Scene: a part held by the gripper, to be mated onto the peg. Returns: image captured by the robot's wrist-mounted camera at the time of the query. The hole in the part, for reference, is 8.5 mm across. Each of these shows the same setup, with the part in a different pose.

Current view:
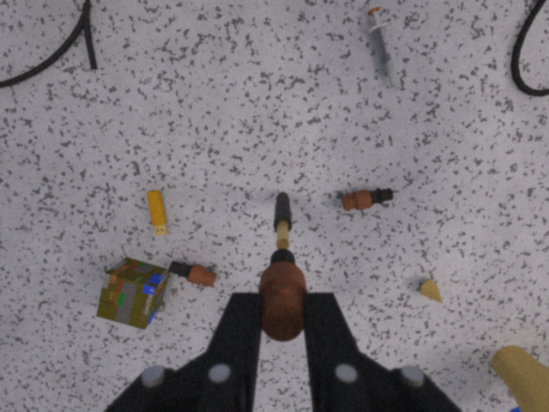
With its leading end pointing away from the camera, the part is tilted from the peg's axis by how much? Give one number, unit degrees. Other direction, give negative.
0

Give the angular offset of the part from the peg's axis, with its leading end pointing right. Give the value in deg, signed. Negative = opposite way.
0

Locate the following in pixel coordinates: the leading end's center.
(282, 259)

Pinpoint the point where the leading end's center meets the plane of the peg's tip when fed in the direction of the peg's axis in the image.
(282, 244)

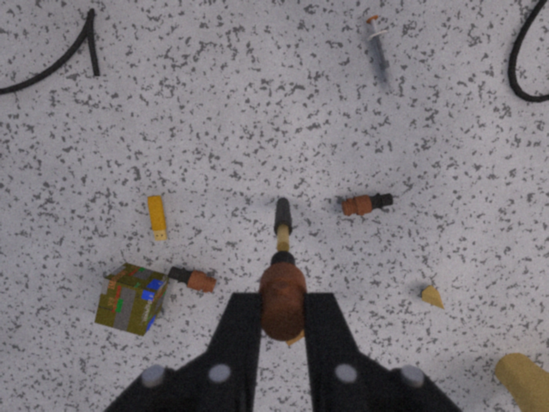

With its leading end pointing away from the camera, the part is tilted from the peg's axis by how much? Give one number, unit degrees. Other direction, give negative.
0

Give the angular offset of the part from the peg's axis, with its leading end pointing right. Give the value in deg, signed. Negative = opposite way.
0

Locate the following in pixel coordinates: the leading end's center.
(282, 261)

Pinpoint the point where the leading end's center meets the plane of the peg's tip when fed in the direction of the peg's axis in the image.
(282, 247)

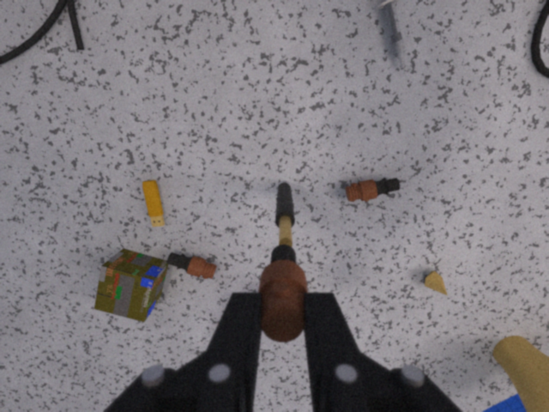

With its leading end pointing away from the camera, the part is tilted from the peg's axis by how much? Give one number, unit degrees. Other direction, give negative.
0

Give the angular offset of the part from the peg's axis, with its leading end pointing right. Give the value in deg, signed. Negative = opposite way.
0

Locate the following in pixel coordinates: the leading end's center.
(283, 255)

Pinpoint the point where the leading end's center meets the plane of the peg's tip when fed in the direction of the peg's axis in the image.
(283, 246)

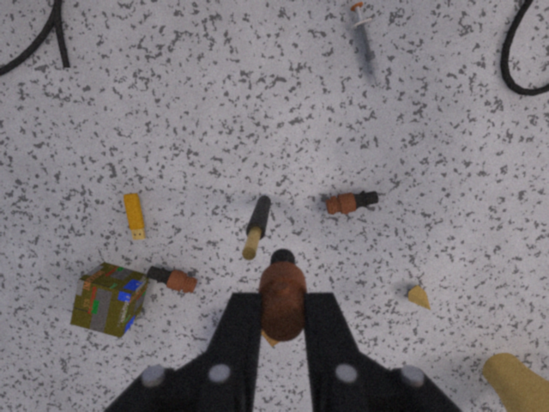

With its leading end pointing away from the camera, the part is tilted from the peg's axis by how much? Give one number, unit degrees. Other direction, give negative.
0

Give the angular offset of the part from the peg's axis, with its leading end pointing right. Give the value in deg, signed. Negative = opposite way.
0

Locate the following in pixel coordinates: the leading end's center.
(282, 259)

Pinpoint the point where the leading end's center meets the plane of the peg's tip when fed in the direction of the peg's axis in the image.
(282, 252)

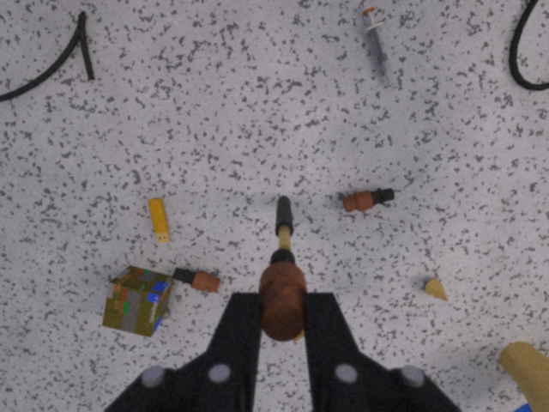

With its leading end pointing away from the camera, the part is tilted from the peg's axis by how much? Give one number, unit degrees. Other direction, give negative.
0

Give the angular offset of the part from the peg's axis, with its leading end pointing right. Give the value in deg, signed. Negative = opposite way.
0

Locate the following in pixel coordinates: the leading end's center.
(282, 259)

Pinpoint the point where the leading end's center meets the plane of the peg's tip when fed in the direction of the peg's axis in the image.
(282, 245)

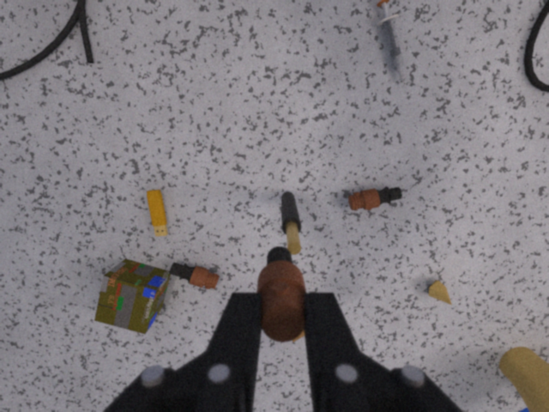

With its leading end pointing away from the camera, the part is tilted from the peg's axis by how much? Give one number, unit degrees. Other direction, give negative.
-2

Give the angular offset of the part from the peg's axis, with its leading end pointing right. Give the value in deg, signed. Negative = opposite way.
-2

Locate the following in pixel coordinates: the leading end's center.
(279, 257)

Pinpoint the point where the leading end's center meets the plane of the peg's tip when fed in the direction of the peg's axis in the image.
(279, 248)

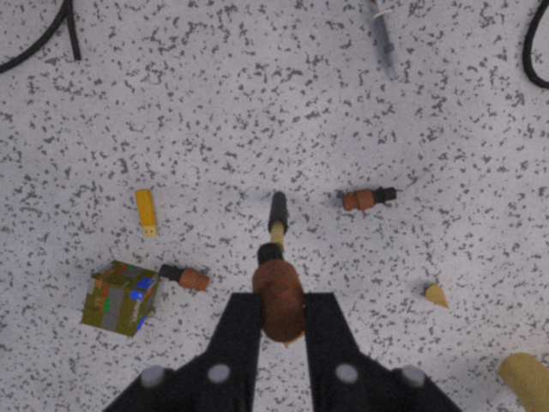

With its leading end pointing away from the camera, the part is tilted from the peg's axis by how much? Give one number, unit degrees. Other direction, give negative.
-5

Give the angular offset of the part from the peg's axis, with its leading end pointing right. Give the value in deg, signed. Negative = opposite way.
-9

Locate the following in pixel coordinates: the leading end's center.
(269, 253)

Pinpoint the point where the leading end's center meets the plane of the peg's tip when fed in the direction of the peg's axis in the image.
(269, 249)

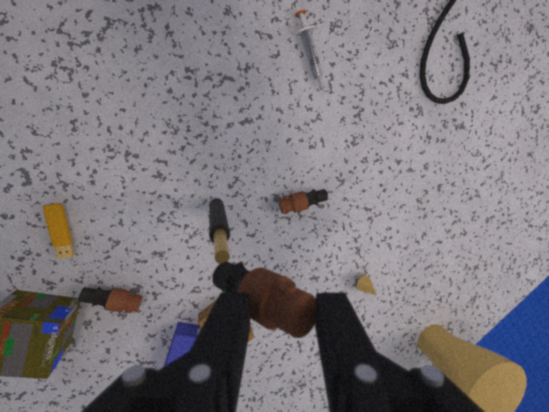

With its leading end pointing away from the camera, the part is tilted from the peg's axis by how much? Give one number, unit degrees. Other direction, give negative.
1

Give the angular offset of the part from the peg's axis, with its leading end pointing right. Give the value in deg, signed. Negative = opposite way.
-31

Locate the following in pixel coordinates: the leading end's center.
(223, 274)

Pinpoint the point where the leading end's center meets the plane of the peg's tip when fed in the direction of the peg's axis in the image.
(222, 262)
